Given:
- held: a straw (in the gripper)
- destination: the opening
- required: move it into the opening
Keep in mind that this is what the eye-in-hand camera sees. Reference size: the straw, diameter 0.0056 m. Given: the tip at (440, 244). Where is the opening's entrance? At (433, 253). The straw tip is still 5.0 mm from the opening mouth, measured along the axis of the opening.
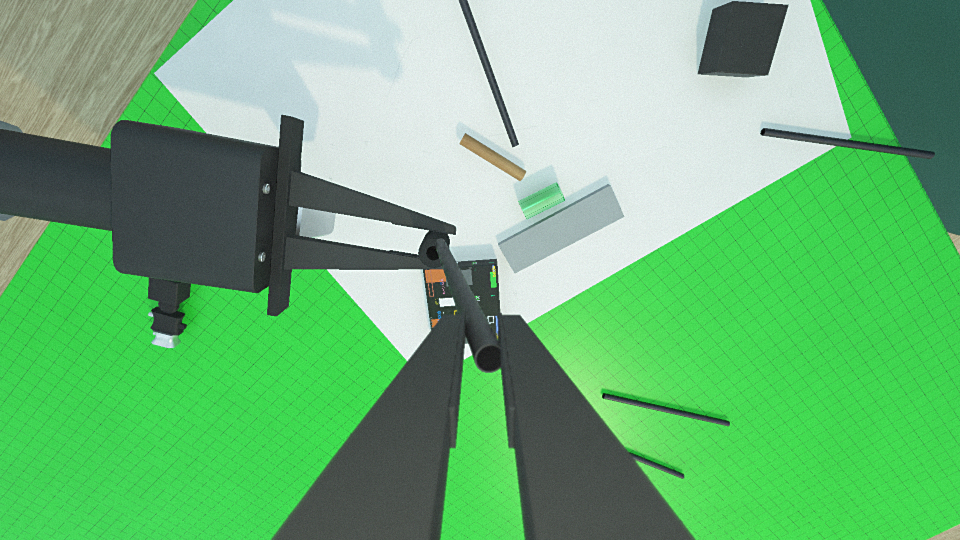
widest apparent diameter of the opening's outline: 15 px
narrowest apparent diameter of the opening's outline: 14 px
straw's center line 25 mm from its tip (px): (444, 252)
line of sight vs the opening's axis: 12 degrees
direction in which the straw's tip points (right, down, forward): [-0.16, -0.21, 0.96]
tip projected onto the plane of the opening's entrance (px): (440, 242)

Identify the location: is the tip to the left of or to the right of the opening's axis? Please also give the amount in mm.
right, 4 mm

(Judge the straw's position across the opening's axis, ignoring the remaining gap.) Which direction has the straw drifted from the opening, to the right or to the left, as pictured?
It has drifted to the right.

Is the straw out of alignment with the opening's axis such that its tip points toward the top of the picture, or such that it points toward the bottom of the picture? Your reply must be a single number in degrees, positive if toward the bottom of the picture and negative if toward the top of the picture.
1

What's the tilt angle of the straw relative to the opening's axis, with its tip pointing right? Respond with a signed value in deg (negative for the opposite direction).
-6

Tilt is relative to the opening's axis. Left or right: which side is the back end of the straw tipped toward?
Right

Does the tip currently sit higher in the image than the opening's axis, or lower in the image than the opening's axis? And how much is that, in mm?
higher, 6 mm

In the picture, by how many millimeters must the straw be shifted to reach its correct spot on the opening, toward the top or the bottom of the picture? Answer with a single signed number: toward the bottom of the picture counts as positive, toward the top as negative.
+6 mm
